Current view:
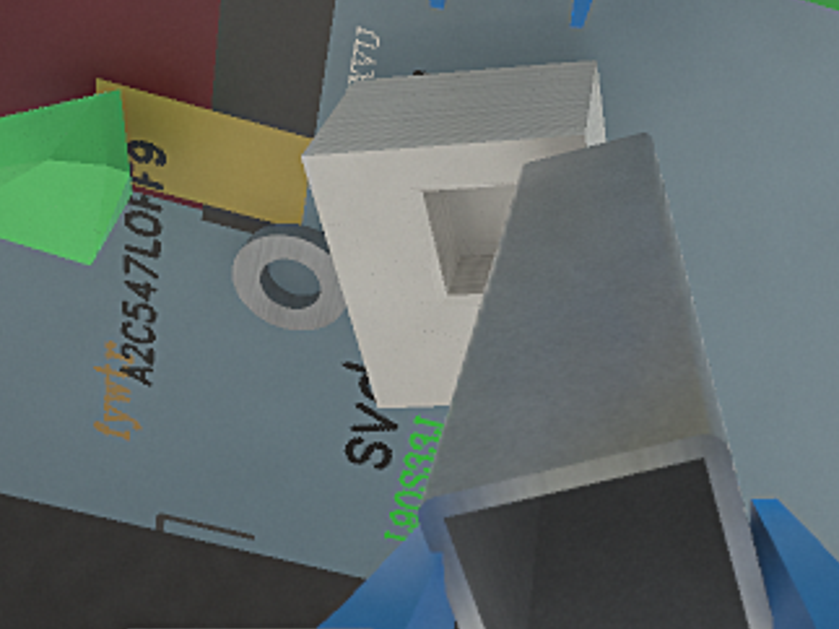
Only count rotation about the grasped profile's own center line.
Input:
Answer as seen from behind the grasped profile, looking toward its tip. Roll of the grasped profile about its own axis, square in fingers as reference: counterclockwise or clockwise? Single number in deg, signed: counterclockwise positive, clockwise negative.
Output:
+14
